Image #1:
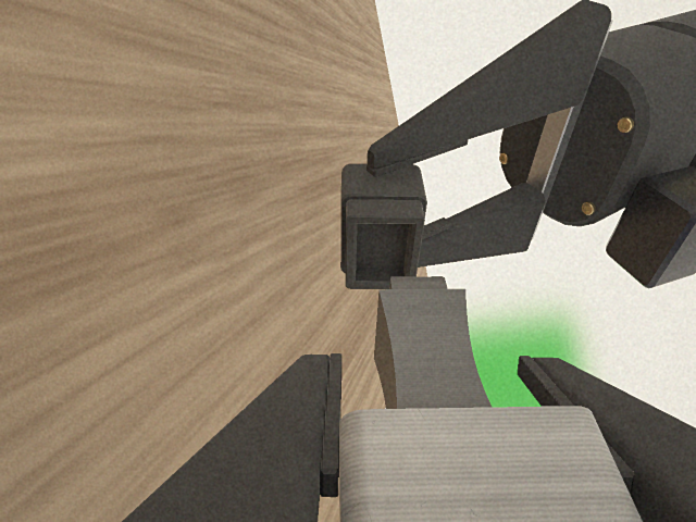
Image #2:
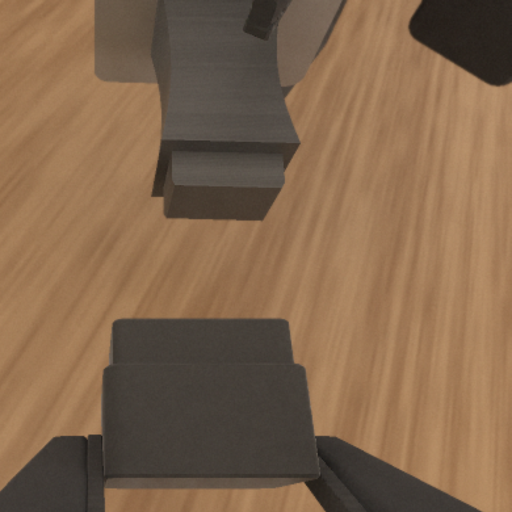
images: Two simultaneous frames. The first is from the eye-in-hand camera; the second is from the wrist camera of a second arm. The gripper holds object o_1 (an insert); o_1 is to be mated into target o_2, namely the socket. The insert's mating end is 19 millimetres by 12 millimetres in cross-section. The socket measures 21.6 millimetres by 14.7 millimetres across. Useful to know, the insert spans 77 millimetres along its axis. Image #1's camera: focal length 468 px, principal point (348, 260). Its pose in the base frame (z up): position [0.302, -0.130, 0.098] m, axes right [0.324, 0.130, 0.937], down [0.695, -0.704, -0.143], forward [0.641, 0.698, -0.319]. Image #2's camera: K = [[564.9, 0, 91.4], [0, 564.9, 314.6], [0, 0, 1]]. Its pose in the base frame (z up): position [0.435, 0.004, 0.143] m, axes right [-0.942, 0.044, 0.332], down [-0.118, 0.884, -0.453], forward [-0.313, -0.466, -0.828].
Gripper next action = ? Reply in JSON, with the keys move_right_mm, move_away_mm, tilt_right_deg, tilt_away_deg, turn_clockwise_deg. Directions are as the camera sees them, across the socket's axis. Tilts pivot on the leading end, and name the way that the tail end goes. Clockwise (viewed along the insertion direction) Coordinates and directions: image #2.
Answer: {"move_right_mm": -7.0, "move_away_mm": 4.2, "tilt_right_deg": -2, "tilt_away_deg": 1, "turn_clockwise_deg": 0}
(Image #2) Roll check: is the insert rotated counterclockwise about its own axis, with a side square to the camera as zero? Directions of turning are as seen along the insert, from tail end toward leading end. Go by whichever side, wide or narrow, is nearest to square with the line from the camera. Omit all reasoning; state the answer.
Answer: Yes
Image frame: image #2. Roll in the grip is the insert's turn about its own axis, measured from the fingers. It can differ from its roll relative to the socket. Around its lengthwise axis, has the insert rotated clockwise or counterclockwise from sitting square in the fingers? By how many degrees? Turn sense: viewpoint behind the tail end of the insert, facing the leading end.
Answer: 0°
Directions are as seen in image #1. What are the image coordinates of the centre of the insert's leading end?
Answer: (412, 304)
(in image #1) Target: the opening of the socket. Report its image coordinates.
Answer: (382, 256)
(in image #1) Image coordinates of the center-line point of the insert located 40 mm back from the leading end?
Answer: (442, 475)
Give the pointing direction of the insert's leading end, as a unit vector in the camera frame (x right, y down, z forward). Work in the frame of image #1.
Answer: [-0.02, -0.66, 0.75]
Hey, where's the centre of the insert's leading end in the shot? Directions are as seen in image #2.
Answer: (221, 204)
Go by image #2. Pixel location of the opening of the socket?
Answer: (190, 338)
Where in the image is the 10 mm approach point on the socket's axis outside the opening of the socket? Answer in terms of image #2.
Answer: (187, 285)
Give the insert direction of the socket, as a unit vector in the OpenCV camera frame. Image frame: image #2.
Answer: [0.00, 0.94, -0.35]
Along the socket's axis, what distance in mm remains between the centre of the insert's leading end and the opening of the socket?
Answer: 23.4 mm
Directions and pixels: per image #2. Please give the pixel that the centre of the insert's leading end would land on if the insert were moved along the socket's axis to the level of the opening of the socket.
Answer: (232, 328)
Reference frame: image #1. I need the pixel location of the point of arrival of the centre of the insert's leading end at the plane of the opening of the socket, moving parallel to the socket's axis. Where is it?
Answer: (404, 240)
